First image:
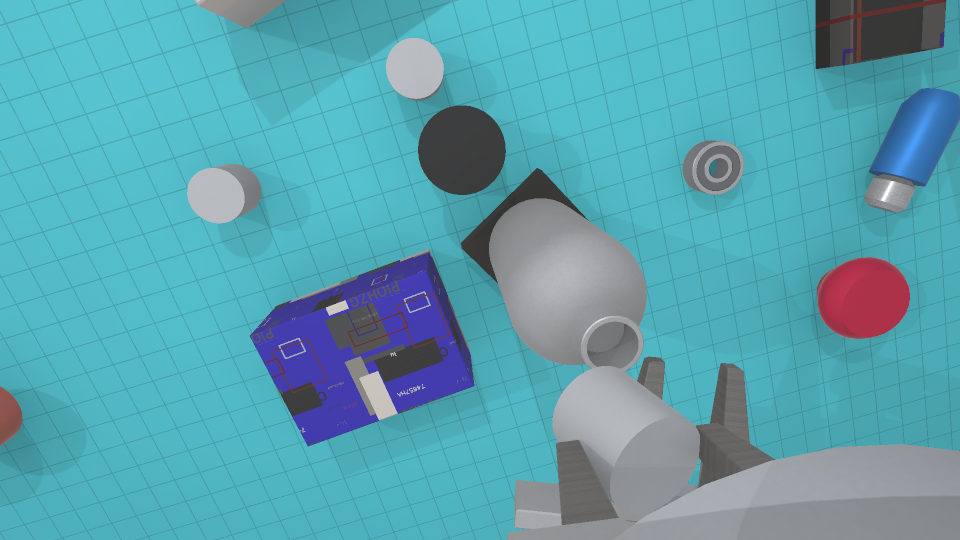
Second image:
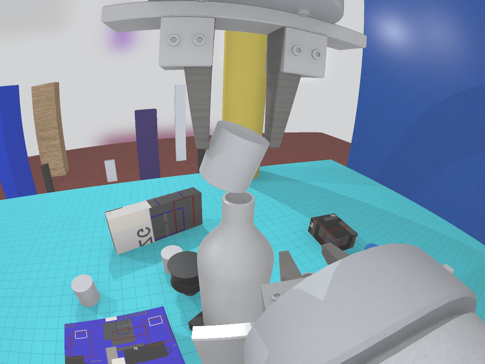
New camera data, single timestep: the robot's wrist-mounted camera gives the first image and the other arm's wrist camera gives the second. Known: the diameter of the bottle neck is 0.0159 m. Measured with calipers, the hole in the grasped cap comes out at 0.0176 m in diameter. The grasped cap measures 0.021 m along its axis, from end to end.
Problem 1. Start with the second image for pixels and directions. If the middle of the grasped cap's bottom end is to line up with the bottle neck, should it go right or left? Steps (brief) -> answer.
Leading end at (223, 178), bottle neck at (238, 197)
Gap along the axis ≈ 13.7 mm
Pushed straight on, it lands at (223, 207)
Its miss has a component of 15.1 px left
Scale that way ≈ 2.18 px/mm
Offset = 15.1 / 2.18 = 6.9 mm
=> right
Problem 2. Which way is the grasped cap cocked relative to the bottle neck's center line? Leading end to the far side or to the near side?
far side
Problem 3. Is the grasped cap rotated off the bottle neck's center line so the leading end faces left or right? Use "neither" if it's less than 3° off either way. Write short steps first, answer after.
Leading end at (223, 178)
20 mm back along its center line: (242, 134)
If it were straight, that would be at (225, 130)
The difference has a component of 17.6 px right
At about 2.6 px/mm, that's 17.6 / 2.6 = 6.8 mm
Its back end leans asin(6.8 / 20) = 20° that way, so its leading end points left
=> left
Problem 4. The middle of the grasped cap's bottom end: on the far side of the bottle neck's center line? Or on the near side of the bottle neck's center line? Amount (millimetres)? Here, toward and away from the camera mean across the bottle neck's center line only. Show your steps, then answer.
The second image: leading end at (223, 178), bottle neck at (238, 197)
The first image: leading end at (593, 408), bottle neck at (612, 346)
Let g be the gap along the axis, d the offset away from the second image's camera, and s the offset to the right in the second image
s ≈ -6.9 mm
In the second image it looks 7.4 mm out along the axis: 0.89 g + 0.46 d + 0.02 s = 7.4
In the first image it looks 8.7 mm out along the axis: 0.48 g - 0.63 d + 0.61 s = 8.7
Solving: g = 13.7 mm, d = -10.1 mm
=> 10.1 mm to the near side
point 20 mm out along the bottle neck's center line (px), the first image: (641, 384)
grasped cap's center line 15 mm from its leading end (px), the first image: (636, 447)
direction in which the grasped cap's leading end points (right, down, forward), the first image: [-0.40, -0.31, 0.87]
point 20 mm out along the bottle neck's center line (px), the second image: (240, 157)
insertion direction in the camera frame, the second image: [-0.06, 0.91, 0.40]
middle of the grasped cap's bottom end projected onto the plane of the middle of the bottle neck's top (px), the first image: (578, 380)
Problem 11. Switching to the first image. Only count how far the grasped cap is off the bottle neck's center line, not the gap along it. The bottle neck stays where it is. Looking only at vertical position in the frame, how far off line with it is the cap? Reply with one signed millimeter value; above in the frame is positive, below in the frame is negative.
-9.0 mm
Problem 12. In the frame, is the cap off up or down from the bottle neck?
down
